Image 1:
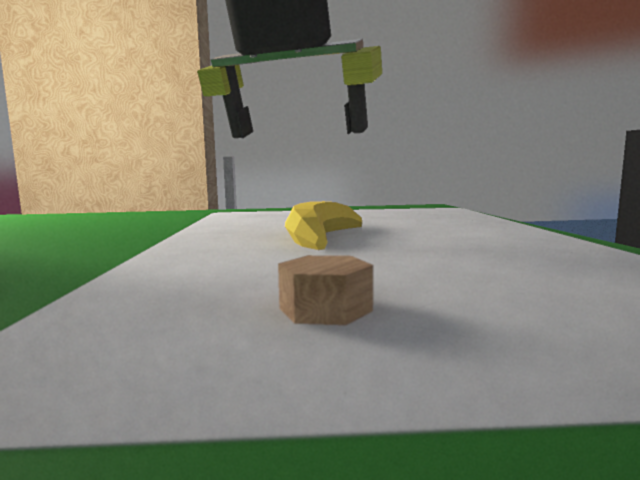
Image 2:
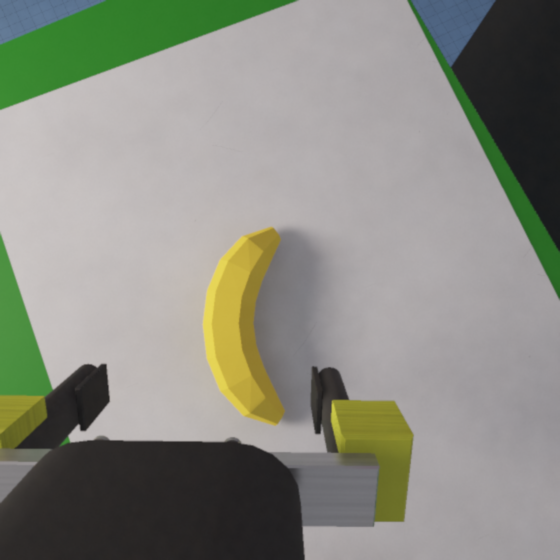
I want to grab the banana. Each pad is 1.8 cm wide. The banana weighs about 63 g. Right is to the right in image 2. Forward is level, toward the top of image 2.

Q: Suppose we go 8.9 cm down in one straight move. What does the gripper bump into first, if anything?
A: The table
